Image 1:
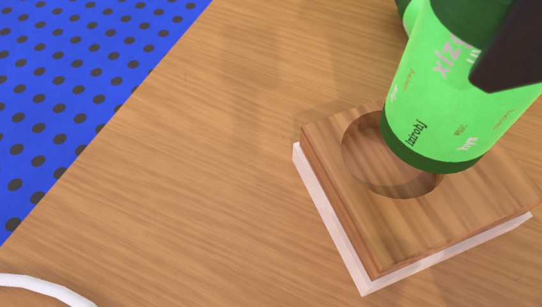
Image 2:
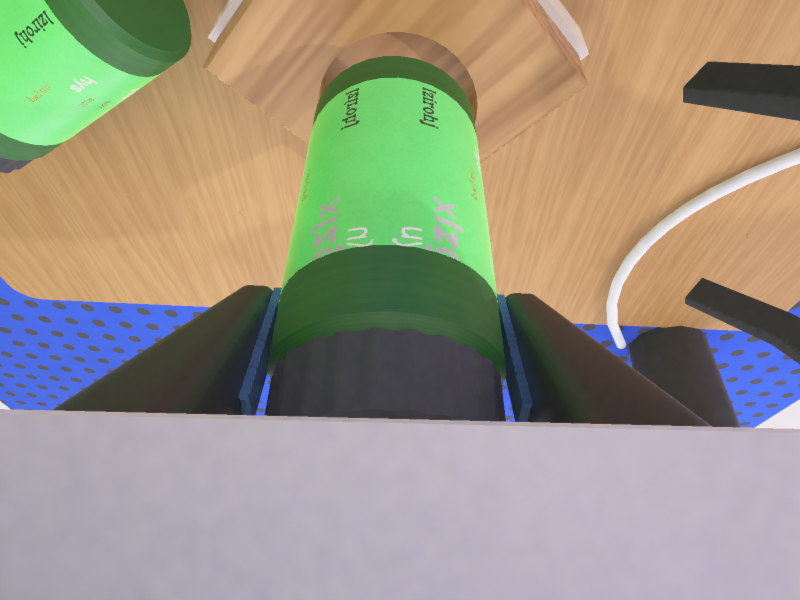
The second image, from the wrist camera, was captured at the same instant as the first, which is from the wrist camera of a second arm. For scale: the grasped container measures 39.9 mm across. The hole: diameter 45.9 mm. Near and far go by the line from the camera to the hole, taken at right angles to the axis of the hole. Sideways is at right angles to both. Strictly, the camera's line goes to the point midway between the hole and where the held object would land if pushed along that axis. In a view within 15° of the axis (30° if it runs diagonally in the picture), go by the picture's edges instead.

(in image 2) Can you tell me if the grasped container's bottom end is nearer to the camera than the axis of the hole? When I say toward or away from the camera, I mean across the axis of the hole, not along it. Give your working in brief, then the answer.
Image 2: leading end at (394, 129), hole at (397, 112)
Image 1: leading end at (430, 130), hole at (393, 151)
Let g be the gap along the axis, d the offset away from image 2's camera, and s the offset to the right in image 2
s ≈ -0.5 mm
In image 2 it looks 4.1 mm out along the axis: 0.55 g + 0.84 d = 4.1
In image 1 it looks 8.9 mm across the axis (right is positive): -1.0 d + 0.04 s = 8.9
Solving: g = 21.1 mm, d = -8.9 mm
So: yes
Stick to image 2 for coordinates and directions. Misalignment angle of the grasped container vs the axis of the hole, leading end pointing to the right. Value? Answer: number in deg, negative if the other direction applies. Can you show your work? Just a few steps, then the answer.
Leading end at (394, 129)
50 mm back along its center line: (389, 284)
If it were straight, that would be at (382, 284)
The difference has a component of 7.3 px to the right
At about 5.17 px/mm, that's 7.3 / 5.17 = 1.4 mm
Its back end leans asin(1.4 / 50) = 2° that way, so its leading end points to the left
So: -2
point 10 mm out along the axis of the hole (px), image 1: (400, 138)
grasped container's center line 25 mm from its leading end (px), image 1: (456, 88)
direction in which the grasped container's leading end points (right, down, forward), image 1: [0.02, 0.50, 0.87]
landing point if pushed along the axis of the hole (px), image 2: (398, 83)
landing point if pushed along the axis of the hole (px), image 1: (413, 158)
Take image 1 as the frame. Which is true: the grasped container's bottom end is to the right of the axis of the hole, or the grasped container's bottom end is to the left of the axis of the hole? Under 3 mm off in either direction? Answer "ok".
right
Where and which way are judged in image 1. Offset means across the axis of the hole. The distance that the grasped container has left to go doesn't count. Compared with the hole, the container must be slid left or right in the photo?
Left
